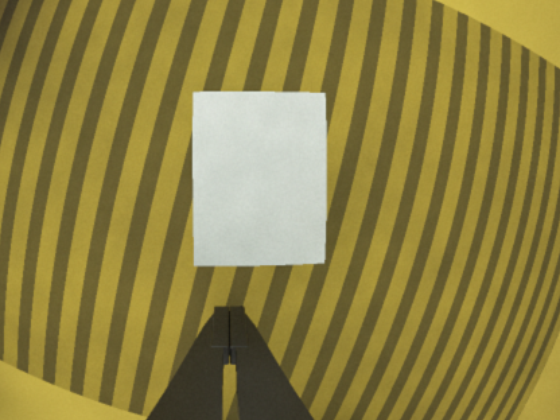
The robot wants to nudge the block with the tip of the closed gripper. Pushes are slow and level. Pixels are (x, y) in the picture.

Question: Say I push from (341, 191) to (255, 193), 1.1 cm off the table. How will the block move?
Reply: It slides, and turns clockwise by about 25° (seen from above).
